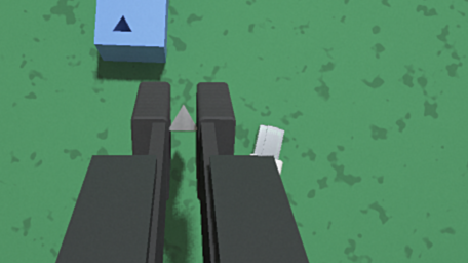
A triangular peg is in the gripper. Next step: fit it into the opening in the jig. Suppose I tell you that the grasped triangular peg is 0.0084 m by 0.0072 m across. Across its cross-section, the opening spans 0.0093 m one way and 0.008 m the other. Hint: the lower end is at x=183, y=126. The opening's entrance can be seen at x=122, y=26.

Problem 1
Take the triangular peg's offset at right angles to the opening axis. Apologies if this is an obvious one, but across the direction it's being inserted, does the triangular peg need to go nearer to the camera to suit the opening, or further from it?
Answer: further
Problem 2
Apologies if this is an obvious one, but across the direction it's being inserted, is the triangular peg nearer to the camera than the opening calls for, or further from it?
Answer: nearer
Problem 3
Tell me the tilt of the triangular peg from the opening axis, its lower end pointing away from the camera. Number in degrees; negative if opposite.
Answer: 8
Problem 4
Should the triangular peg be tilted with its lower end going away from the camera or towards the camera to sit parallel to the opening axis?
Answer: towards
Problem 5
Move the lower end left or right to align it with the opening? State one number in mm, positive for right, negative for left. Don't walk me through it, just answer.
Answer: -15.3
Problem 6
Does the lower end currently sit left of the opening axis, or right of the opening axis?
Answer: right
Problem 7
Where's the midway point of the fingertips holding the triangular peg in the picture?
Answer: x=183, y=120
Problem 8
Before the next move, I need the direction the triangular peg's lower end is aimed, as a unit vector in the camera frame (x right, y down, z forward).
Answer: [-0.02, 0.03, 1.00]
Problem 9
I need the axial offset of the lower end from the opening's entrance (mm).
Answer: 2.5 mm
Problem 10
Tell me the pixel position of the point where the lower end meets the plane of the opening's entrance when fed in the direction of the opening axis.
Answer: x=183, y=127
